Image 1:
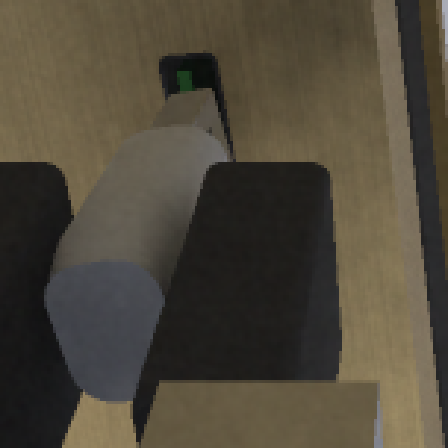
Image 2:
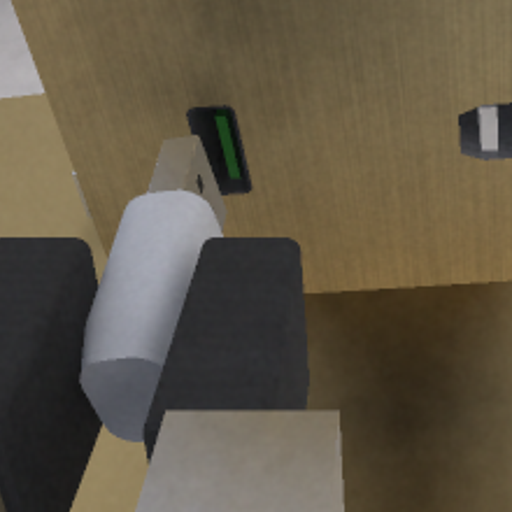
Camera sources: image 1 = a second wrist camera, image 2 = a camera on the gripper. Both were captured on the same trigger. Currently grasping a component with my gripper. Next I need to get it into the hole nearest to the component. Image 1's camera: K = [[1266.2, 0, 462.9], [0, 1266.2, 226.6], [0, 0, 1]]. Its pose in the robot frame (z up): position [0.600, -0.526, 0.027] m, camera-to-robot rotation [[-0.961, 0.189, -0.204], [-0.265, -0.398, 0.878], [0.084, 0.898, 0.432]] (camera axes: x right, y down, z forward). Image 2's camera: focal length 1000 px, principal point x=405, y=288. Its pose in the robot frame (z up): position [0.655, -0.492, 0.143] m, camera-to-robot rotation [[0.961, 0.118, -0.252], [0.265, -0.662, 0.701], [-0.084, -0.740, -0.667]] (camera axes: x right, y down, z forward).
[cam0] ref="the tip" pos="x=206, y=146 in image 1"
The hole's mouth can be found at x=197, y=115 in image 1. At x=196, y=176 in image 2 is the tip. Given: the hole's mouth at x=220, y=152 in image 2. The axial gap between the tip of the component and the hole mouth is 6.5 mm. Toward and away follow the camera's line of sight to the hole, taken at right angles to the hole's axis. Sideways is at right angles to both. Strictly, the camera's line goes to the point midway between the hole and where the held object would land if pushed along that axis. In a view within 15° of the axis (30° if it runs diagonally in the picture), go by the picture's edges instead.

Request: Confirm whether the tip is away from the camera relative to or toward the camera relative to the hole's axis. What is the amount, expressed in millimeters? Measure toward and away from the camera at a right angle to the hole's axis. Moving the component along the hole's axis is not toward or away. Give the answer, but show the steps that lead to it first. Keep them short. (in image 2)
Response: Image 2: tip at x=196, y=176, hole at x=220, y=152
Image 1: tip at x=206, y=146, hole at x=197, y=115
Let g be the gap along the axis, d the offset away from image 2's camera, and s the offset to the right in image 2
s ≈ -2.1 mm
In image 2 it looks 3.7 mm out along the axis: 0.58 g + 0.81 d + 0.01 s = 3.7
In image 1 it looks 2.3 mm out along the axis: 0.4 g - 0.9 d + 0.19 s = 2.3
Solving: g = 6.5 mm, d = -0.1 mm
So: 0.1 mm toward
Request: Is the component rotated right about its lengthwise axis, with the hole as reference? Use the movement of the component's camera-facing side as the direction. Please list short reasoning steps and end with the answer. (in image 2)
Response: Across its tip, its midline runs from x=178, y=178 to x=213, y=173
Matched to the hole, that would run from x=178, y=177 to x=214, y=175
So it's rolled about 5° left
So: no
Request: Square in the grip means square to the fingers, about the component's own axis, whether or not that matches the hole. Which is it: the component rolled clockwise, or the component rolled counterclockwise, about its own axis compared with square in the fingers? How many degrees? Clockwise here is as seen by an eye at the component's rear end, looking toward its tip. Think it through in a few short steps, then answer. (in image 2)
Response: Across its tip, its midline runs from x=178, y=178 to x=213, y=173
Square in the fingers, that would run from x=178, y=176 to x=214, y=176
So it's rolled about 10° counterclockwise
So: 10° counterclockwise
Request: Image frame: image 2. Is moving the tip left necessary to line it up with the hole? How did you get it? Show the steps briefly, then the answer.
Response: Tip at x=196, y=176, hole at x=220, y=152
Gap along the axis ≈ 6.5 mm
Pushed straight in, it lands at x=204, y=146
Its miss has a component of 17.0 px left
Scale that way ≈ 7.93 px/mm
Offset = 17.0 / 7.93 = 2.1 mm
So: no
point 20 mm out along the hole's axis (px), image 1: x=156, y=193
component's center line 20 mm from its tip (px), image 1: x=164, y=232
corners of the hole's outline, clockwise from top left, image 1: x=162, y=60, x=212, y=56, x=232, y=169, x=184, y=173
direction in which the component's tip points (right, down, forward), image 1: [0.00, -0.43, 0.90]
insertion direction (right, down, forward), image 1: [0.00, -0.43, 0.90]
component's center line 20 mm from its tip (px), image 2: x=167, y=283
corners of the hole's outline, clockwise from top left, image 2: x=189, y=111, x=230, y=108, x=249, y=190, x=211, y=192
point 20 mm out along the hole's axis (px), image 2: x=196, y=251
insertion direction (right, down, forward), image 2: [0.00, -0.67, 0.74]
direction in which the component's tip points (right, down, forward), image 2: [0.00, -0.67, 0.74]
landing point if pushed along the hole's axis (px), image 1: x=217, y=123
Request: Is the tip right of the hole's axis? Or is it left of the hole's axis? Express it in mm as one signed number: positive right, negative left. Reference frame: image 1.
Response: +2.1
